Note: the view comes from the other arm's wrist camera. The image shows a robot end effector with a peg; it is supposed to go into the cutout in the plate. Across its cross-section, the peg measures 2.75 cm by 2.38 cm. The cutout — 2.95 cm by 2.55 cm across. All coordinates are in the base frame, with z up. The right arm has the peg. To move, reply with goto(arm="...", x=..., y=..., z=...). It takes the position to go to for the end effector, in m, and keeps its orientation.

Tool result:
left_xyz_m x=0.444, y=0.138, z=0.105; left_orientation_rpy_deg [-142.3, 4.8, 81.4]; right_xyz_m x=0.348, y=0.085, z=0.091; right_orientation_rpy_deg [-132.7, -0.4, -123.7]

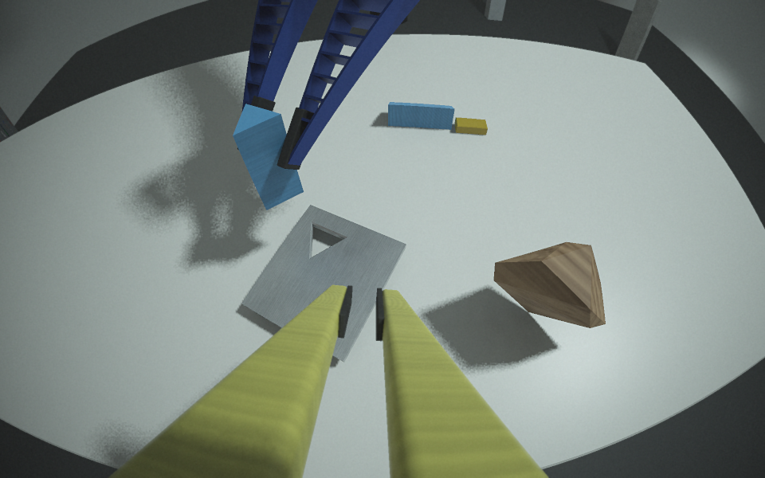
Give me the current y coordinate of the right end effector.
0.085 m

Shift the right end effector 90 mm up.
goto(arm="right", x=0.348, y=0.085, z=0.181)

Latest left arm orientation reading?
[-142.3, 4.8, 81.4]
